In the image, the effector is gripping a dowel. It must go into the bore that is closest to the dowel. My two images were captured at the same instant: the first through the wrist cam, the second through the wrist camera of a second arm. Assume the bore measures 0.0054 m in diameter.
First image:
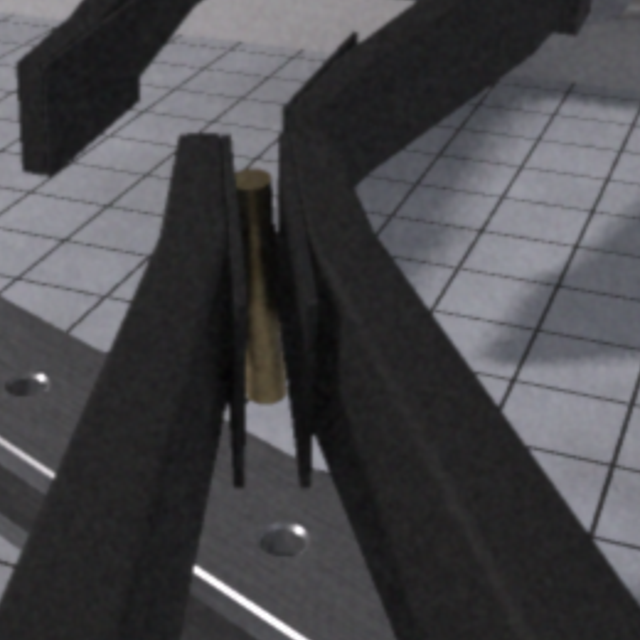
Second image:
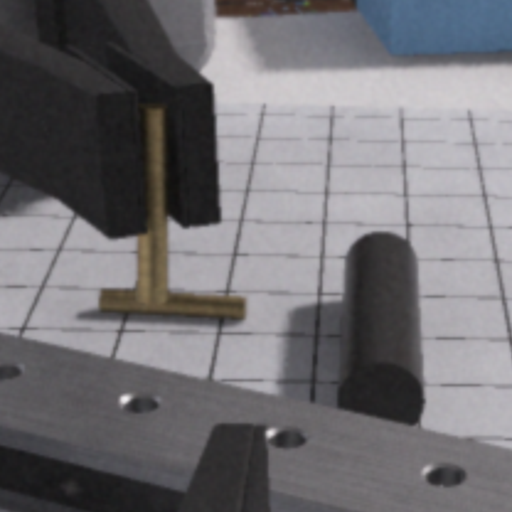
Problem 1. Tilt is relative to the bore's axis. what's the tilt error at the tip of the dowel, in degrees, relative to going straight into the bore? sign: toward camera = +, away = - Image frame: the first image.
-6.6°
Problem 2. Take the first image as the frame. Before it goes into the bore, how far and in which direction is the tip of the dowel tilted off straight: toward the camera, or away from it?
6.6° away from the camera
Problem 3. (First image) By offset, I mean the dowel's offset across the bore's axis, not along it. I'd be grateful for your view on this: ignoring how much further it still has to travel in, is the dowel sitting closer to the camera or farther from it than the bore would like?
farther
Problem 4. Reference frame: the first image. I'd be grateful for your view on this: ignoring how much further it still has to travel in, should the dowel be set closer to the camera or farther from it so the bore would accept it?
closer
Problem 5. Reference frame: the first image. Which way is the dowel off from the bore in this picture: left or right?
left
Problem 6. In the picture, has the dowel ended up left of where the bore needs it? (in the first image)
Yes
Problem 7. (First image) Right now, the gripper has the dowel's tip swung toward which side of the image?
Right
